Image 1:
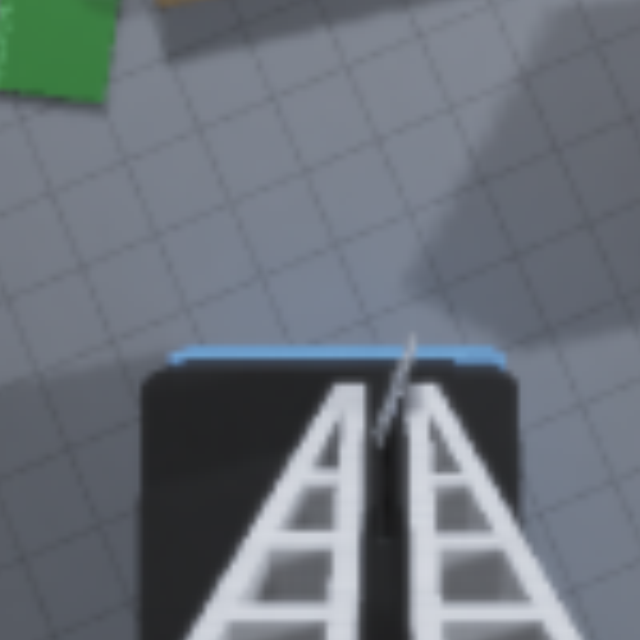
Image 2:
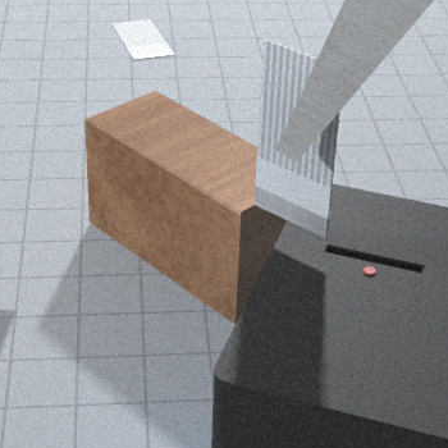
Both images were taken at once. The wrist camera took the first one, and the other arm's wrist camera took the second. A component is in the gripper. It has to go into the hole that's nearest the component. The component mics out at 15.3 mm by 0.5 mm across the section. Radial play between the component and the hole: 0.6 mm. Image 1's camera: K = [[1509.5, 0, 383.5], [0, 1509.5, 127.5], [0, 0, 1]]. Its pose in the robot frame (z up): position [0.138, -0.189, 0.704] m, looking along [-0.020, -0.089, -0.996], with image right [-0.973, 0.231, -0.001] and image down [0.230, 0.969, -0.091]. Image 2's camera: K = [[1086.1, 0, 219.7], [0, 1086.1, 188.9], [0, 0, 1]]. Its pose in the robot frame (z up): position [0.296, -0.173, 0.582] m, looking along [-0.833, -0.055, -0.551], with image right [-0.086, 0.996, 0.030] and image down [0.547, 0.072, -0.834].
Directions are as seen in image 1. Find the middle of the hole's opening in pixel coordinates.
[386, 485]
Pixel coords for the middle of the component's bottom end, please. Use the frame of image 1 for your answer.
[393, 384]
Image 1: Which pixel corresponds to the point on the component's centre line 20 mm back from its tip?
[394, 395]
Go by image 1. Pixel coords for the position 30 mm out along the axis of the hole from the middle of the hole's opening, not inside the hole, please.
[386, 518]
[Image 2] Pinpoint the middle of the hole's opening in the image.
[374, 258]
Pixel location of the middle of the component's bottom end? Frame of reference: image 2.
[290, 220]
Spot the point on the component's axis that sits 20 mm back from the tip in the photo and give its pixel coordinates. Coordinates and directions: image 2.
[298, 120]
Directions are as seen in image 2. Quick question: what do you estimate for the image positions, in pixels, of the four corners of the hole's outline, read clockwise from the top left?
[328, 245], [423, 266], [421, 272], [326, 251]
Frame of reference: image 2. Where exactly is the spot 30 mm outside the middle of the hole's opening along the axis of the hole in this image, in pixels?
[395, 105]
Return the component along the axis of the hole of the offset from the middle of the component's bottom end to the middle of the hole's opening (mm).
3.4
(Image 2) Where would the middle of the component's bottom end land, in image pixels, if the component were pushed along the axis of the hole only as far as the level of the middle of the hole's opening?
[288, 236]
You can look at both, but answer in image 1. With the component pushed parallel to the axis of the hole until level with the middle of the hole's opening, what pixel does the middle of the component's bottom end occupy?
[393, 382]
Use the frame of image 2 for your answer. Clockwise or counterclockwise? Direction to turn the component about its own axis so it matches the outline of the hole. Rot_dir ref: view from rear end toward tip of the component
Counterclockwise
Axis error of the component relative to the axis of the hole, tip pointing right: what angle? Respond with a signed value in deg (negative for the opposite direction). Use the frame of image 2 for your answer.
0
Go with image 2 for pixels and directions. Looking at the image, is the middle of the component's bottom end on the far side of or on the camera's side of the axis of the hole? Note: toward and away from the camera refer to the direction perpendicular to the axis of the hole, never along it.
Far side
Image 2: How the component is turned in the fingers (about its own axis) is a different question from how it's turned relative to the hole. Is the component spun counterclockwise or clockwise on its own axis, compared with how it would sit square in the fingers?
Clockwise
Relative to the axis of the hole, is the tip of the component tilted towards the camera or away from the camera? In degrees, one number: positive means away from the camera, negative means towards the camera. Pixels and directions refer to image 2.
0
